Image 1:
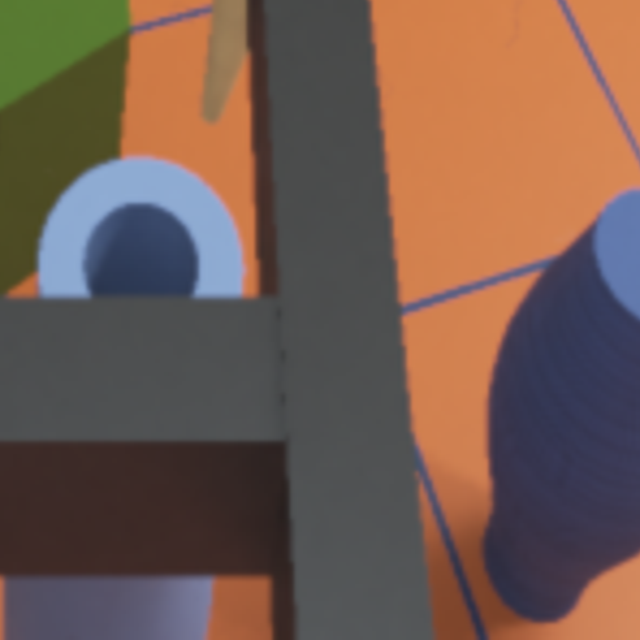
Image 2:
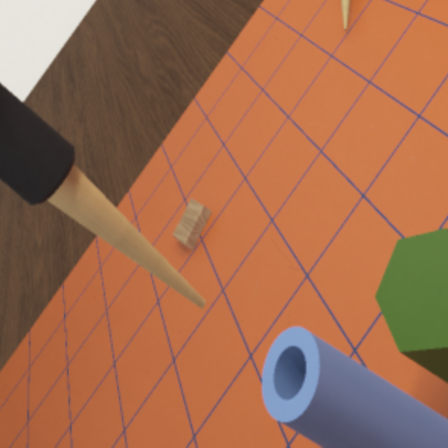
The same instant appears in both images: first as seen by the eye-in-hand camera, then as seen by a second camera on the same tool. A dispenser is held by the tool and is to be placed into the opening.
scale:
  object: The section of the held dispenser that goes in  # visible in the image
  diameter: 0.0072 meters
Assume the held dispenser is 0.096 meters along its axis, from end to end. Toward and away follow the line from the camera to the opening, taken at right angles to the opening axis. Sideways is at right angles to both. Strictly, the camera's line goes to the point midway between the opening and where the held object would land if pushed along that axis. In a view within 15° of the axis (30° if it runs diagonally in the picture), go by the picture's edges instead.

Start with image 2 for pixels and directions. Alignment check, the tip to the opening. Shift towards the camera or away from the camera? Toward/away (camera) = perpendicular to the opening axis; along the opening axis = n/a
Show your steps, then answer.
Image 2: tip at (202, 304), opening at (289, 372)
Image 1: tip at (210, 114), opening at (141, 264)
Let g be the gap along the axis, d the offset away from image 2's camera, and s the offset downward in image 2
s ≈ -1.9 mm
In image 2 it looks 16.1 mm out along the axis: 0.79 g + 0.61 d = 16.1
In image 1 it looks 3.5 mm across the axis (right is positive): -0.74 d - 0.67 s = 3.5
Solving: g = 22.7 mm, d = -3.0 mm
Answer: Away
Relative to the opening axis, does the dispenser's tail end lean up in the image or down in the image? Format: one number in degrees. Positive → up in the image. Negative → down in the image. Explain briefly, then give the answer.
Tip at (202, 304)
30 mm back along its center line: (73, 193)
If it were straight, that would be at (61, 215)
The difference has a component of 25.9 px up in the image
At about 6.54 px/mm, that's 25.9 / 6.54 = 4.0 mm
Its tail end leans asin(4.0 / 30) = 8° that way, so its tip points down in the image
Answer: 8
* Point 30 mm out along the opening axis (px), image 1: (165, 36)
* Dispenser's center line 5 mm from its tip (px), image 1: (222, 65)
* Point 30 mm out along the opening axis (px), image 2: (157, 290)
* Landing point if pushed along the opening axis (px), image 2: (303, 367)
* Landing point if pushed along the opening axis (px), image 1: (188, 280)
